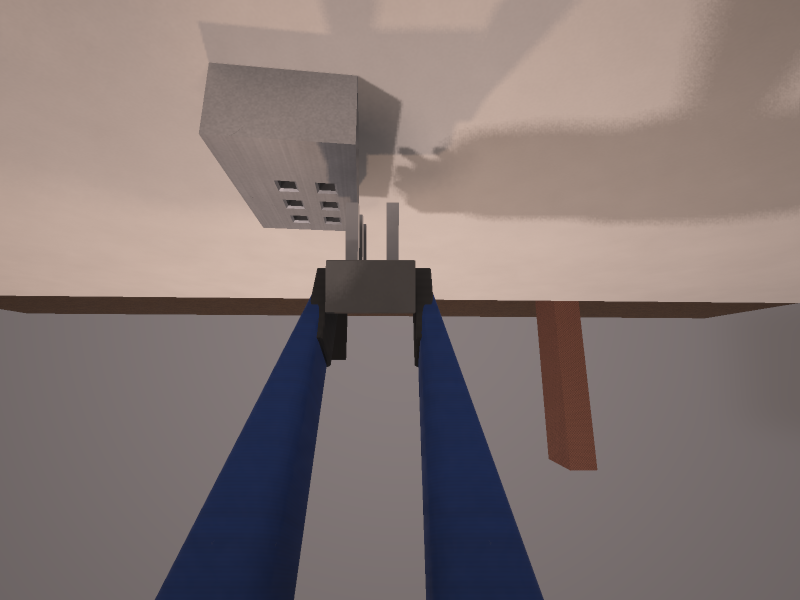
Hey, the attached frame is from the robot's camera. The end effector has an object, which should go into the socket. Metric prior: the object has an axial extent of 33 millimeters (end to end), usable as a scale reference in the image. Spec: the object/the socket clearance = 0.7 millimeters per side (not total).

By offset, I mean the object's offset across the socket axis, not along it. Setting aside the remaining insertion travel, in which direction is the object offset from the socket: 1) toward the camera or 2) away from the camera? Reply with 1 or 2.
1
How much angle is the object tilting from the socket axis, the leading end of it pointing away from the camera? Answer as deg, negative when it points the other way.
-8.9
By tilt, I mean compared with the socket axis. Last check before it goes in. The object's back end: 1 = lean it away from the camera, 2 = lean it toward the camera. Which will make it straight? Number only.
2
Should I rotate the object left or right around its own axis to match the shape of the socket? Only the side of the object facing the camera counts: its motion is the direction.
Right
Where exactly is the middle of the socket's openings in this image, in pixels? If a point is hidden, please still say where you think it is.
(312, 205)
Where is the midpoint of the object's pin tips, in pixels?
(375, 215)
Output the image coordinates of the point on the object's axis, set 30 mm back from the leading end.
(375, 305)
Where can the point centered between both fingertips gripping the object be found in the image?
(375, 283)
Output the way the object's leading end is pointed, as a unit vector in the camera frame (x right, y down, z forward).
[0.00, -1.00, 0.06]
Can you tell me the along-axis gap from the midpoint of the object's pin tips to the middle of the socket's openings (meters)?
0.005 m
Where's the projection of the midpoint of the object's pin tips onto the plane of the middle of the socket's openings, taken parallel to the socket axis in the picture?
(375, 203)
